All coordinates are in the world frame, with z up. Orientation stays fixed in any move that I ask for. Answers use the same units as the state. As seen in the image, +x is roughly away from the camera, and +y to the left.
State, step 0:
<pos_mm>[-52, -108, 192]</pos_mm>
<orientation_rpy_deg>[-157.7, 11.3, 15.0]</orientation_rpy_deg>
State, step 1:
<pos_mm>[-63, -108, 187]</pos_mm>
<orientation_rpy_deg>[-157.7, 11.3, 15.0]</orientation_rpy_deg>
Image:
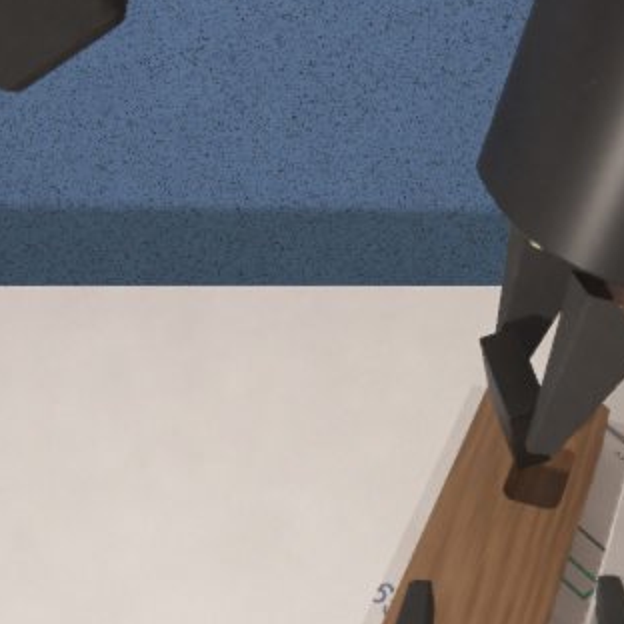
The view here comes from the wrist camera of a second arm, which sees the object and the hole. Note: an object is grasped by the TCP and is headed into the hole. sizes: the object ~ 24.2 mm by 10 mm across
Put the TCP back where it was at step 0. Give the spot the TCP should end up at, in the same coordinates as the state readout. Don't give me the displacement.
[-52, -108, 192]

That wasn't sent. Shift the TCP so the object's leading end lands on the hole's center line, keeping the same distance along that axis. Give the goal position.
[-66, -115, 187]
